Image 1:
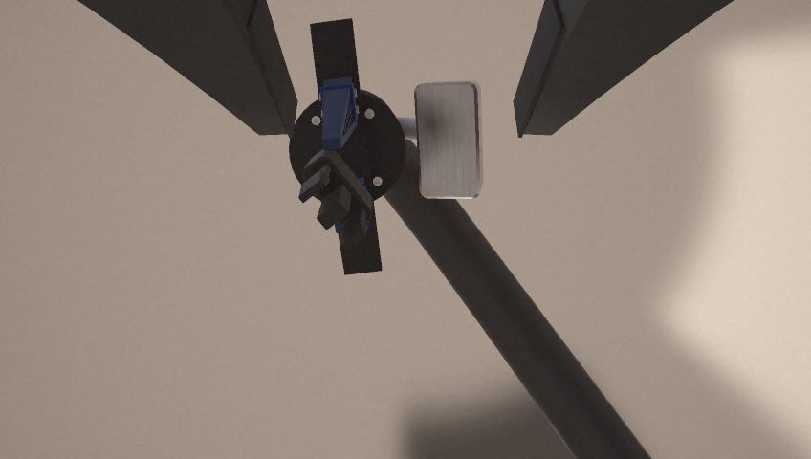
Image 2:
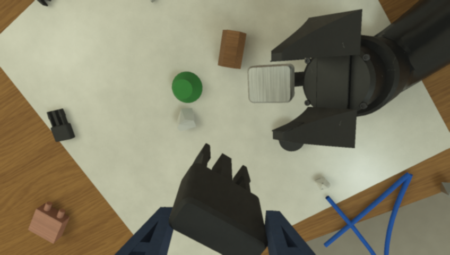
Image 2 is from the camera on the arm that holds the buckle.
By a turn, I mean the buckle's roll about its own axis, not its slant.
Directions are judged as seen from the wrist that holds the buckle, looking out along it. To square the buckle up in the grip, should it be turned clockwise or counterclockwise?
counterclockwise

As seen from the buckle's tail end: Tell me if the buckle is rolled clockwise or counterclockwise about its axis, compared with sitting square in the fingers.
clockwise

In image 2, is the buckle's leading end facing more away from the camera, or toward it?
away

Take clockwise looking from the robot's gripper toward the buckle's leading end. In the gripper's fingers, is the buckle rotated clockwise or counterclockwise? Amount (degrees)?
clockwise, 30.6°
